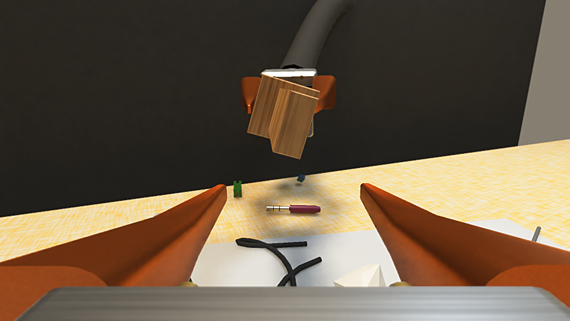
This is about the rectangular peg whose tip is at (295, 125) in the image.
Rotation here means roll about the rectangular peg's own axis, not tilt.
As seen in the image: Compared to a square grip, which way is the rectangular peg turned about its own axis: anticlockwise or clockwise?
Clockwise

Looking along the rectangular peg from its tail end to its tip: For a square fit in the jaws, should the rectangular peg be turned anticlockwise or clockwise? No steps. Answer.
Clockwise

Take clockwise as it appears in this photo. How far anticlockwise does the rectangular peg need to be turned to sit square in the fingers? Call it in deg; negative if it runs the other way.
+17
